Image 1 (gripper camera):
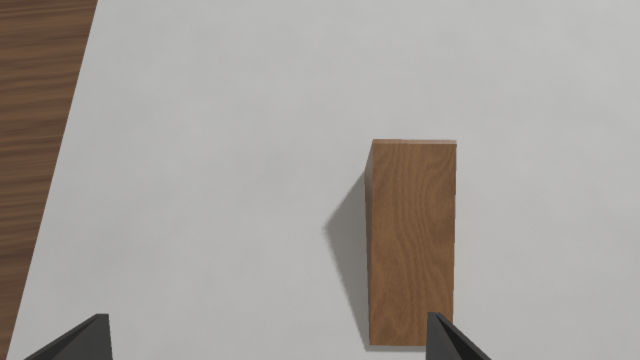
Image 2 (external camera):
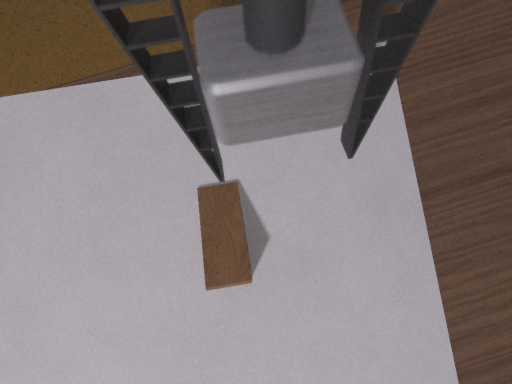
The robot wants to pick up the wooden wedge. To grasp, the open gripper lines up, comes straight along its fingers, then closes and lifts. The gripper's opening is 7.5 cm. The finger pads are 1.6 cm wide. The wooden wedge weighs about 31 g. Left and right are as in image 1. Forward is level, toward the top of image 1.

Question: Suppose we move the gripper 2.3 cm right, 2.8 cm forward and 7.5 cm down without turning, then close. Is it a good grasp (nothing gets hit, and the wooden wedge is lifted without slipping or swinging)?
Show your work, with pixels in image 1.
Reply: Open fingertips: (257, 269) and (431, 269)
Their height above the table: 0.7 cm
Way in: a finger hits the wooden wedge at (440, 295).
Answer: No
